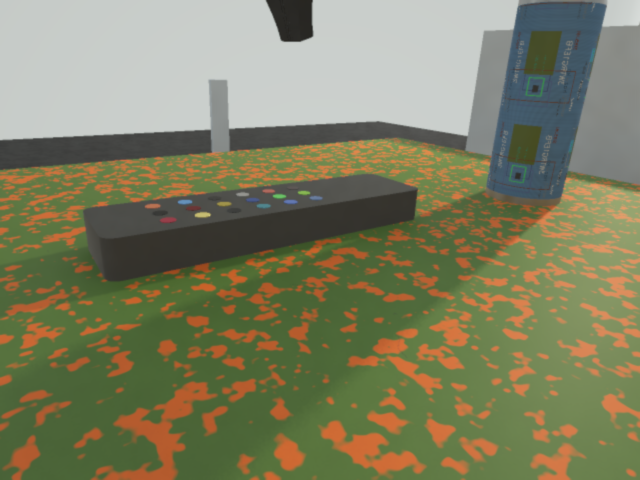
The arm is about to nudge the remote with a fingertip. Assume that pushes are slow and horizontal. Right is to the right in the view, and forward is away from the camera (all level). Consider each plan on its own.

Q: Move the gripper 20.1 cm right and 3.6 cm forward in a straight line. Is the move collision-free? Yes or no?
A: No

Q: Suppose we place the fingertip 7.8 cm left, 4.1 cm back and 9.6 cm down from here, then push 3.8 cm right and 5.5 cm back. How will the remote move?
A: It slides, and turns counterclockwise by about 30° (seen from above).

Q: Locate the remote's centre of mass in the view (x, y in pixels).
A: (272, 214)
